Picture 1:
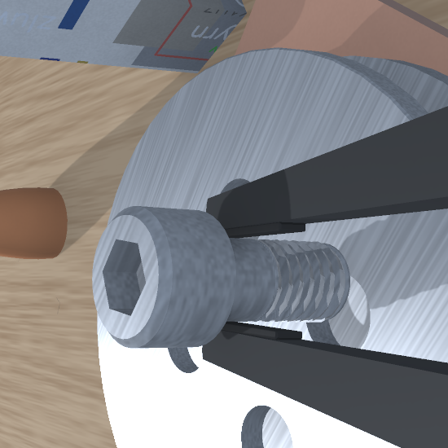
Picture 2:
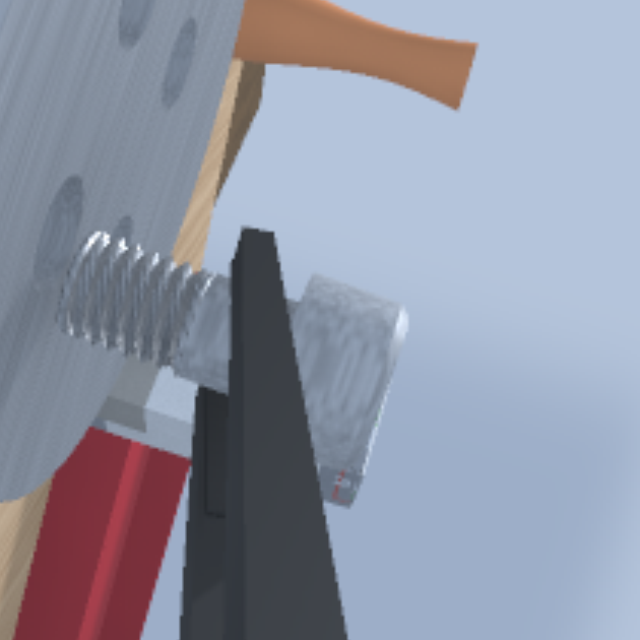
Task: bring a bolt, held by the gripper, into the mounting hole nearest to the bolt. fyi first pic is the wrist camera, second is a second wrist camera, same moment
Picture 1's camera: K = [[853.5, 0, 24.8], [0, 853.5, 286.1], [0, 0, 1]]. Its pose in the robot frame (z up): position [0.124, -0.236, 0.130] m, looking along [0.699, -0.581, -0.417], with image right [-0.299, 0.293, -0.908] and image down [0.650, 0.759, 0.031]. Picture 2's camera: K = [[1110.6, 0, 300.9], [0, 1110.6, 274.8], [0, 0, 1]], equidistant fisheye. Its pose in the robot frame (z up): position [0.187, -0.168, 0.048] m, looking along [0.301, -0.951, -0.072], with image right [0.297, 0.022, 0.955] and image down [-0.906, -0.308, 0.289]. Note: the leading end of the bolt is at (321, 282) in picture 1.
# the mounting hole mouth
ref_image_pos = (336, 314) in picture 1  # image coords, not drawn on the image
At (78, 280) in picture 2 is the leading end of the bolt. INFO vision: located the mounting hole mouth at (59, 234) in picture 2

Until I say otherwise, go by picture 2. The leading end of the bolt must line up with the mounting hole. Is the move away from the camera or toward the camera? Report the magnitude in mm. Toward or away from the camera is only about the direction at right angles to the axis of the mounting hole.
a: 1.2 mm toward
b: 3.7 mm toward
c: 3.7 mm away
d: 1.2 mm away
b
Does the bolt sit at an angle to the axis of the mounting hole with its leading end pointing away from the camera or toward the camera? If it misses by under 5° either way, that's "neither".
neither
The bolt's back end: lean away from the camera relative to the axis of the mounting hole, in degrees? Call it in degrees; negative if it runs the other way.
1
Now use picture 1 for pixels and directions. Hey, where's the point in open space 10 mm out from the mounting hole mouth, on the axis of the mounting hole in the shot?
(297, 317)
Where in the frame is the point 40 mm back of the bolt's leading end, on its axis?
(151, 277)
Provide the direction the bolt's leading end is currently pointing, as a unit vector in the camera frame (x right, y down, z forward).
[0.90, 0.02, 0.43]
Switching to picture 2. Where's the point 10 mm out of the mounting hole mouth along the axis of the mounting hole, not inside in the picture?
(125, 254)
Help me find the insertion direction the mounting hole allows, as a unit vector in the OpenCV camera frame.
[-0.95, -0.29, 0.07]
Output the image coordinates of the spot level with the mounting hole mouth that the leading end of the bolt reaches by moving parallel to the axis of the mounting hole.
(54, 273)
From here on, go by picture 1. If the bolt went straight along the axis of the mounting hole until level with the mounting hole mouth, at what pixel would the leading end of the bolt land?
(335, 281)
